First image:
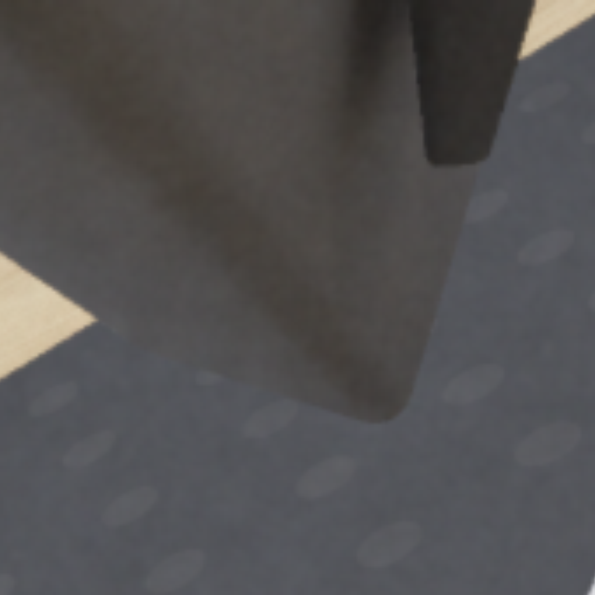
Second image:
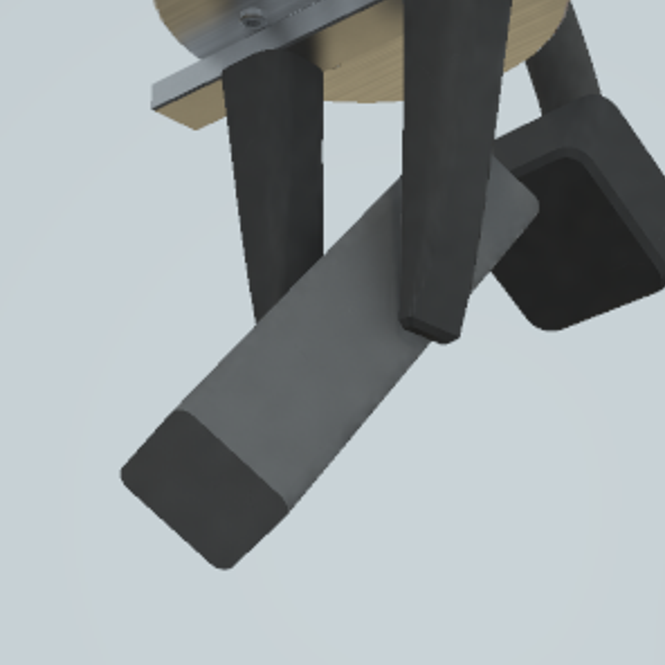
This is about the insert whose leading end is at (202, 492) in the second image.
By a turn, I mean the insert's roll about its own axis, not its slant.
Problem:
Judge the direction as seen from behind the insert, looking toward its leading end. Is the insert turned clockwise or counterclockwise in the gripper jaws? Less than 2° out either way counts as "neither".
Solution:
clockwise
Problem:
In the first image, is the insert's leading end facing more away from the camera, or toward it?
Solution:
away
